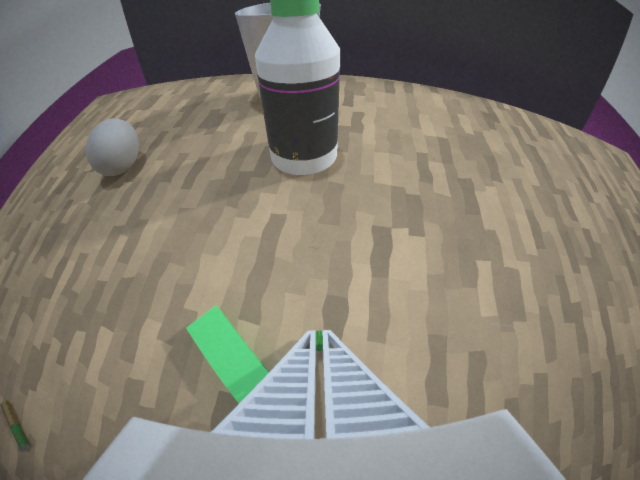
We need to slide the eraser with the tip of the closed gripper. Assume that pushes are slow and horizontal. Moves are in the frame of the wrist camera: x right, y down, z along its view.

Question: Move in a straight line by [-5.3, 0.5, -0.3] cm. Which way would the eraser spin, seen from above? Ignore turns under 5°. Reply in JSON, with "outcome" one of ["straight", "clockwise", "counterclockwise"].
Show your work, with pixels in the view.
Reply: The push goes from [319, 334] to [223, 341].
In the view, it goes mostly left.
The center of mass is at [231, 357].
The push's line passes above the center of mass.
Pushing left, above the center of mass, turns it counterclockwise.
Answer: {"outcome": "counterclockwise"}

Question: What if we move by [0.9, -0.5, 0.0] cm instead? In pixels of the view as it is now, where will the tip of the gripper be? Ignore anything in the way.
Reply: [335, 325]
